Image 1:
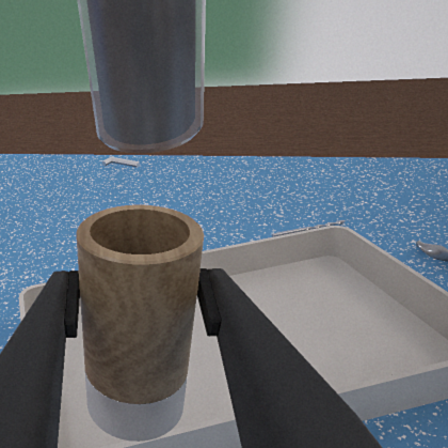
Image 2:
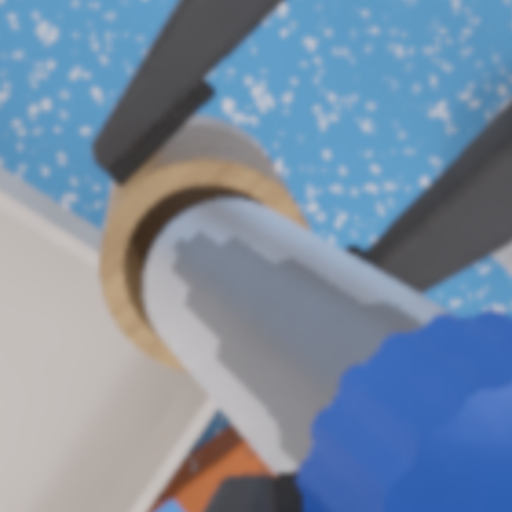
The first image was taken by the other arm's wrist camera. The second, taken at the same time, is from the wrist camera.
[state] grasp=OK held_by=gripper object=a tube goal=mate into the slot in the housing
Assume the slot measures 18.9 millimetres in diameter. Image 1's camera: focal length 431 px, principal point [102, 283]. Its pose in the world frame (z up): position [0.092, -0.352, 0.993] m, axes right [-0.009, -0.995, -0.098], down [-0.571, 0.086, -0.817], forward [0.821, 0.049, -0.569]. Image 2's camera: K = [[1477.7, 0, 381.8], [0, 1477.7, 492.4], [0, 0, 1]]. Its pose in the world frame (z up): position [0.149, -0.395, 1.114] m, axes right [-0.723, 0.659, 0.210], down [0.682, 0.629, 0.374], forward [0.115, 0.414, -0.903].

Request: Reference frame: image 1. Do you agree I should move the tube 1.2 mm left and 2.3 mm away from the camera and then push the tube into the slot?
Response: No. Tilt the tube's tail end 5.7 degrees right and 8.6 degrees away from the camera, pivoting on its tip. Then make that move, and push it straight in.
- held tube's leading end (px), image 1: [149, 131]
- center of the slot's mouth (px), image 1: [139, 229]
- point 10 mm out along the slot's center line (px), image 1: [140, 178]
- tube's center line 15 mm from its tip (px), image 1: [142, 25]
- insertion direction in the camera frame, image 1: [0.02, 0.83, 0.55]
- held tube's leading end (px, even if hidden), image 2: [227, 283]
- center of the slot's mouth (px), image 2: [209, 270]
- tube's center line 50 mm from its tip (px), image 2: [394, 423]
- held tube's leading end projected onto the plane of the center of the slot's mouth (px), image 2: [219, 248]
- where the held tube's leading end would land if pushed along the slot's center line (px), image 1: [145, 235]
